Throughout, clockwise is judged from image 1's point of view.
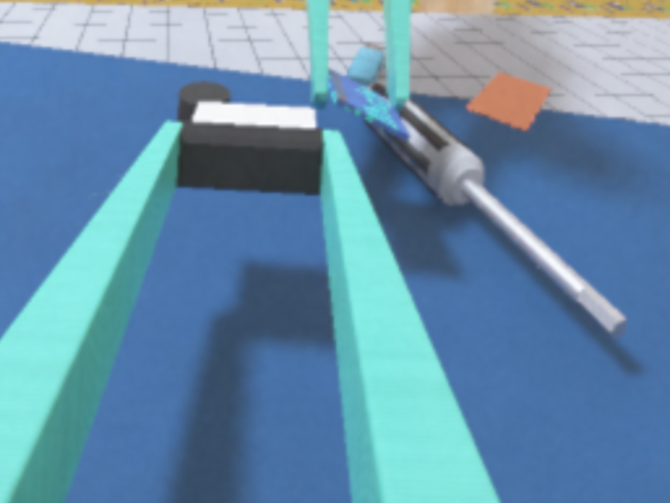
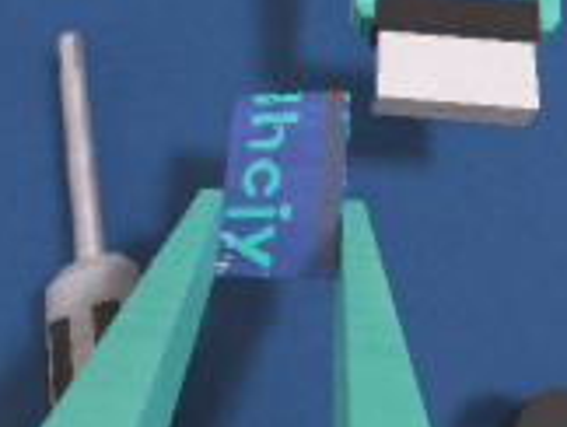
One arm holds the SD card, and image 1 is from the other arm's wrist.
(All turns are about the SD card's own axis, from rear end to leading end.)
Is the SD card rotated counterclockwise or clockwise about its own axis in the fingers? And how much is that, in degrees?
24.5° clockwise
